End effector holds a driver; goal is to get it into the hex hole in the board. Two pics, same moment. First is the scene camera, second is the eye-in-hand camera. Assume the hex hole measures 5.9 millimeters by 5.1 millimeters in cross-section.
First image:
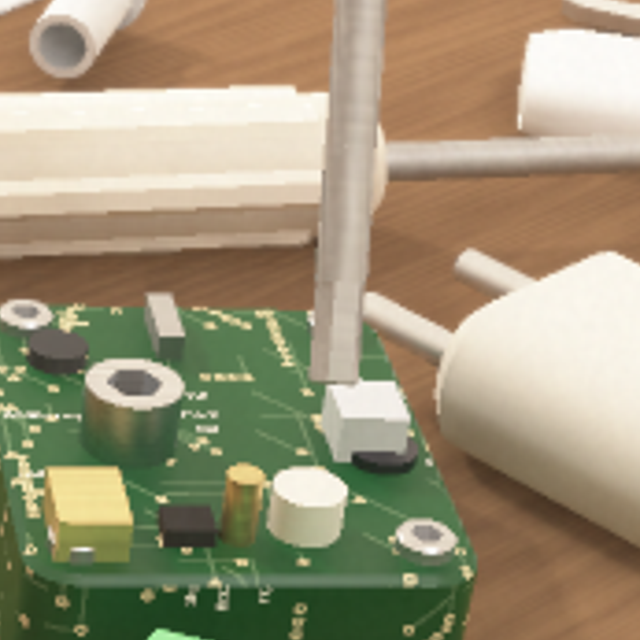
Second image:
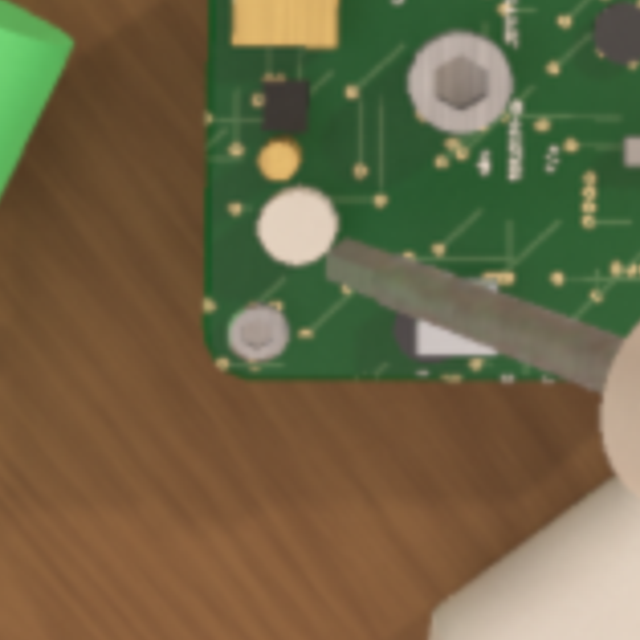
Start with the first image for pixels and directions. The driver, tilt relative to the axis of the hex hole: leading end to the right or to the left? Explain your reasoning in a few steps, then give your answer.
Leading end at (333, 384)
30 mm back along its center line: (355, 77)
If it were straight, that would be at (378, 105)
The difference has a component of 21.8 px to the left
At about 10.55 px/mm, that's 21.8 / 10.55 = 2.1 mm
Its tail end leans asin(2.1 / 30) = 4° that way, so its leading end points to the right
Answer: Right

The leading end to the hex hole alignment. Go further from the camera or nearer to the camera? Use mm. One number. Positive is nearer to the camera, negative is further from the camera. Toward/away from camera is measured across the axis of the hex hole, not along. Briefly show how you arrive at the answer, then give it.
Leading end at (333, 384), hex hole at (134, 382)
Gap along the axis ≈ 6.4 mm
Pushed straight in, it lands at (324, 440)
Its miss has a component of 30.7 px nearer to the camera
Scale that way ≈ 5.01 px/mm
Offset = 30.7 / 5.01 = 6.1 mm
Answer: -6.1

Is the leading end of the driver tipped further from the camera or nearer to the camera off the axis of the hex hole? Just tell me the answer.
Nearer

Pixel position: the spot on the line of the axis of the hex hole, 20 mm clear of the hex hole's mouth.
(156, 206)

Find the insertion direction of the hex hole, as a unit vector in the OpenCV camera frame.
[-0.10, 0.85, 0.51]

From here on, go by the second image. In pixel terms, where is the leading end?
(345, 262)

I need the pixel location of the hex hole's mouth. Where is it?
(460, 83)

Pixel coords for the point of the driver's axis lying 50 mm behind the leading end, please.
(623, 369)

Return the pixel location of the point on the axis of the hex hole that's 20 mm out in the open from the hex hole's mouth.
(465, 101)

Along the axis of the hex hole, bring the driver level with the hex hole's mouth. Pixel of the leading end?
(346, 252)

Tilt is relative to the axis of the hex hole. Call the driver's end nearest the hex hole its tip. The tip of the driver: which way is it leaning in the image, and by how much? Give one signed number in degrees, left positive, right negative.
28°

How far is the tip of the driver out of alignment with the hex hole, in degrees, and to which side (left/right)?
28 degrees, left
